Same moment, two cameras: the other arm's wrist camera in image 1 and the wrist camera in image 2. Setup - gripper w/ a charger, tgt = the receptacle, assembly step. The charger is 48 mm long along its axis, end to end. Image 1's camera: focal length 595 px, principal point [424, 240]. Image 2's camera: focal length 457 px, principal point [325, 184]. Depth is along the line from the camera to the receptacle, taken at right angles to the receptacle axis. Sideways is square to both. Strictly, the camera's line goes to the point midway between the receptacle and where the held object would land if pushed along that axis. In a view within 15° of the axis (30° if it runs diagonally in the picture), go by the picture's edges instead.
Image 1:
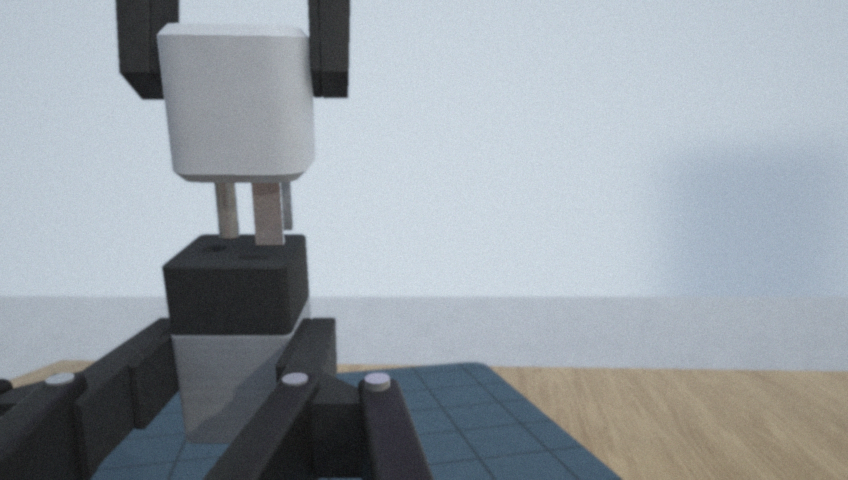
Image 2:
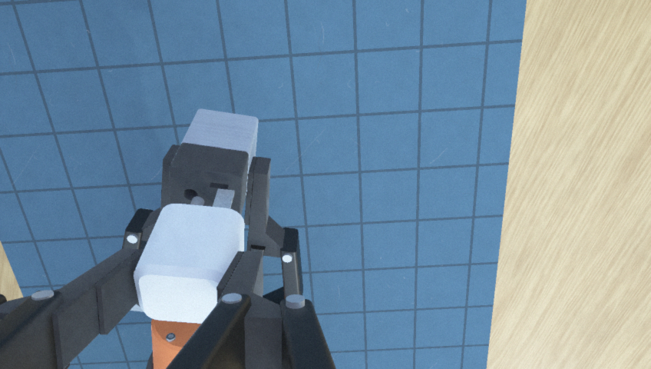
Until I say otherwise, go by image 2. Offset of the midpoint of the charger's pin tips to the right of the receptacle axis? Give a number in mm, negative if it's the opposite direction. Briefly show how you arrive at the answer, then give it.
Tip at [213, 201], receptacle at [205, 196]
Gap along the axis ≈ 2.8 mm
Pushed straight in, it lands at [215, 197]
Its miss has a component of 9.3 px to the right
Scale that way ≈ 2.57 px/mm
Offset = 9.3 / 2.57 = 3.6 mm
Answer: 3.6

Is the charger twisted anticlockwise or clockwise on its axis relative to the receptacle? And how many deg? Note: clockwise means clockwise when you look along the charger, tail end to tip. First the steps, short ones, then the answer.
Across its tip, its midline runs from [192, 199] to [234, 203]
Matched to the receptacle, that would run from [192, 199] to [234, 204]
So it's rolled about 2° anticlockwise
Answer: Anticlockwise, 2 degrees

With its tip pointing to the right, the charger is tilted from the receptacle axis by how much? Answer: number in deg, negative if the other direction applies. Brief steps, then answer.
Tip at [213, 201]
30 mm back along its center line: [195, 257]
If it were straight, that would be at [194, 257]
The difference has a component of 0.9 px to the right
At about 2.99 px/mm, that's 0.9 / 2.99 = 0.3 mm
Its tail end leans asin(0.3 / 30) = 1° that way, so its tip points to the left
Answer: -1
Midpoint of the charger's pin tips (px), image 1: [254, 237]
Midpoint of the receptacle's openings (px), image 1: [239, 248]
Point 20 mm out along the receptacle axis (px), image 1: [231, 167]
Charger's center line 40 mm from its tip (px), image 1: [241, 65]
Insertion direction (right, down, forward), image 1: [0.00, 0.95, 0.30]
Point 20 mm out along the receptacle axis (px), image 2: [193, 231]
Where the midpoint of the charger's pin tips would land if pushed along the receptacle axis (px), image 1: [255, 248]
